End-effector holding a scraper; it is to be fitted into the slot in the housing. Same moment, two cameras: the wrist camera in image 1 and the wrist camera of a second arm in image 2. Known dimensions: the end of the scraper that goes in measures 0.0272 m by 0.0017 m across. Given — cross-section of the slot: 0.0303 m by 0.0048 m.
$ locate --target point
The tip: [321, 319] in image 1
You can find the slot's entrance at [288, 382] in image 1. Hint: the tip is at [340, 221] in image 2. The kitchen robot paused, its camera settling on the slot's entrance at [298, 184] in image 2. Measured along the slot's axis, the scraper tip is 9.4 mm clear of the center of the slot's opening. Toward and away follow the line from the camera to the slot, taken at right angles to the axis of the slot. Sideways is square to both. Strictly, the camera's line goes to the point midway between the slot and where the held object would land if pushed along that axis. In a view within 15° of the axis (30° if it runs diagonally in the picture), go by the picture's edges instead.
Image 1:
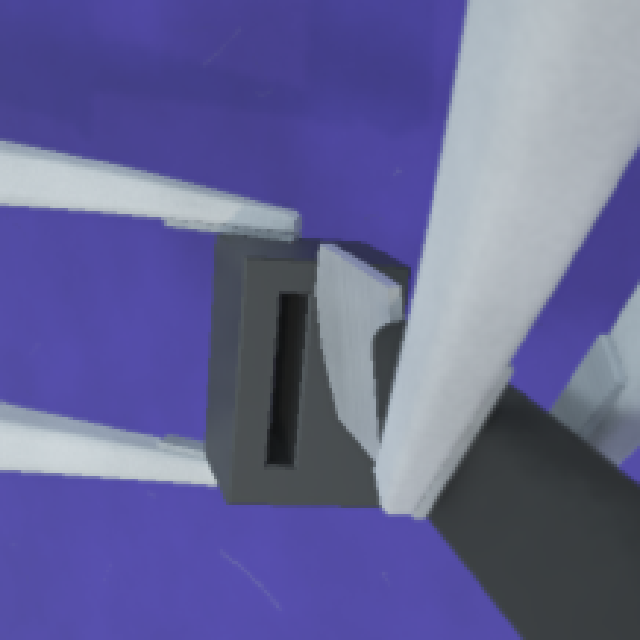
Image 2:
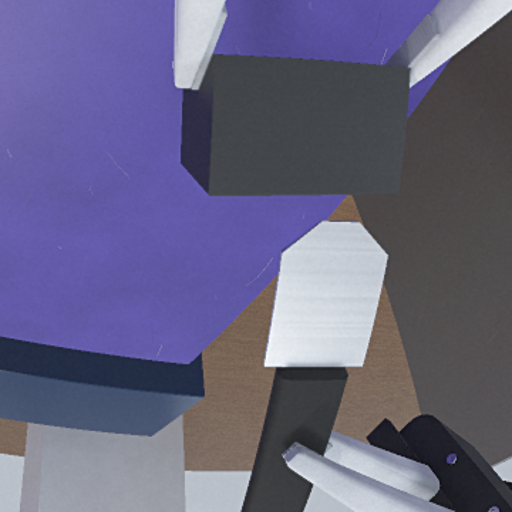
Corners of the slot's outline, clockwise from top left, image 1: [281, 293], [309, 295], [294, 466], [267, 465]
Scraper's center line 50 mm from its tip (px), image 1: [430, 419]
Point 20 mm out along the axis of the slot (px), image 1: [318, 419]
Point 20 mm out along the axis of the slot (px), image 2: [287, 269]
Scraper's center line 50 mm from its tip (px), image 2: [306, 397]
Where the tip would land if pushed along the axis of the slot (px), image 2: [345, 182]
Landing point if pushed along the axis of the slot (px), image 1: [306, 306]

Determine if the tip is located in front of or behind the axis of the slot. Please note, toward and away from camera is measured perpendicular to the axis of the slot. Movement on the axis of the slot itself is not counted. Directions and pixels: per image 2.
Behind

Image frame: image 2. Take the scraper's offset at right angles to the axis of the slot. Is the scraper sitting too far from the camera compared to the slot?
Yes

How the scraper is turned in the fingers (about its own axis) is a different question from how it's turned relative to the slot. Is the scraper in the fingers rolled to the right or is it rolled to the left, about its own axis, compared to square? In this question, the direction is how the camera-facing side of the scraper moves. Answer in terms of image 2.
Left

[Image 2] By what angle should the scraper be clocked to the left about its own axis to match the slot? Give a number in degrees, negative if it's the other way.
-11
